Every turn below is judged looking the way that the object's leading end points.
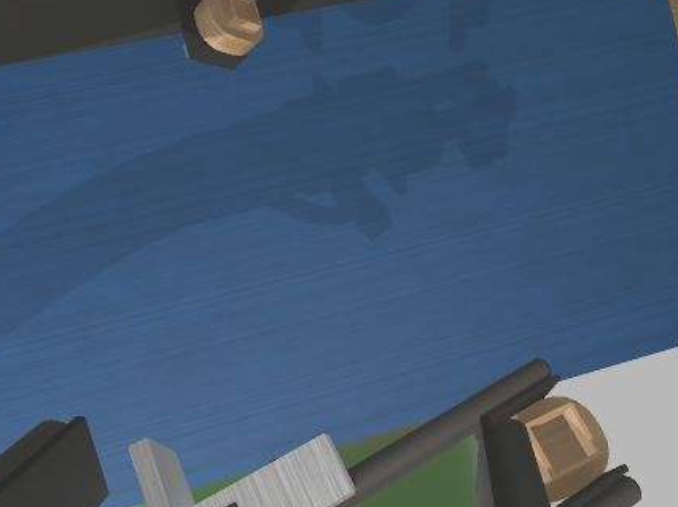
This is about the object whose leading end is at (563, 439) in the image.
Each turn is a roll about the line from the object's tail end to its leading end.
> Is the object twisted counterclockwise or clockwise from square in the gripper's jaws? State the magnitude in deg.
Counterclockwise, 6 degrees
